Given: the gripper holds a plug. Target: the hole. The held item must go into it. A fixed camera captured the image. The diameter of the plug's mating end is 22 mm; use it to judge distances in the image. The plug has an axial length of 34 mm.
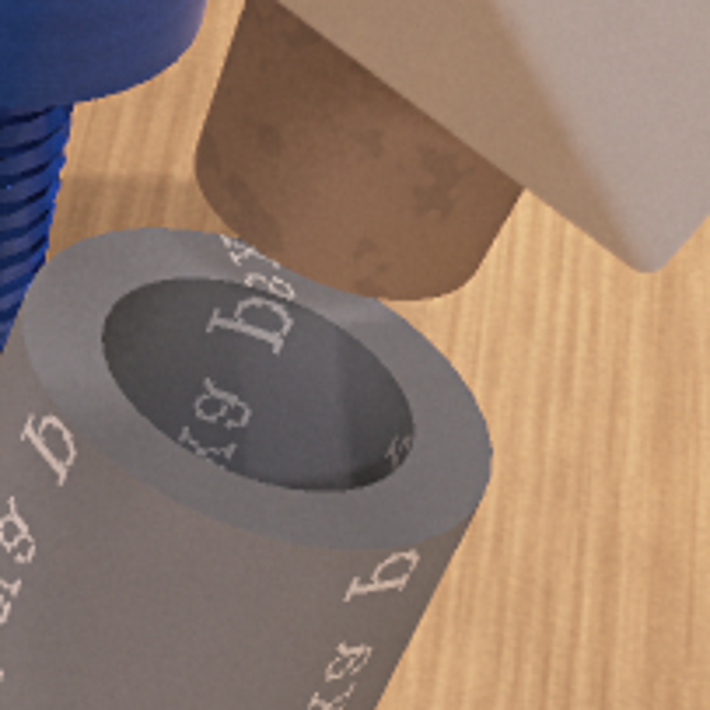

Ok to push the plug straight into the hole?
Yes. It's lined up and straight, so push it straight in.

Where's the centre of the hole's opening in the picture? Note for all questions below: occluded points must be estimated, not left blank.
(258, 381)

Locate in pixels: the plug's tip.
(337, 204)

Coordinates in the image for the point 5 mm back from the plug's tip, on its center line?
(365, 143)

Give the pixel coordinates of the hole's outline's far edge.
(294, 302)

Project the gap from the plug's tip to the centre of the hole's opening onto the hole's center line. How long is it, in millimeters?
15 mm

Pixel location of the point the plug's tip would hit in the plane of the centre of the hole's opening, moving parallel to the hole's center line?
(257, 381)
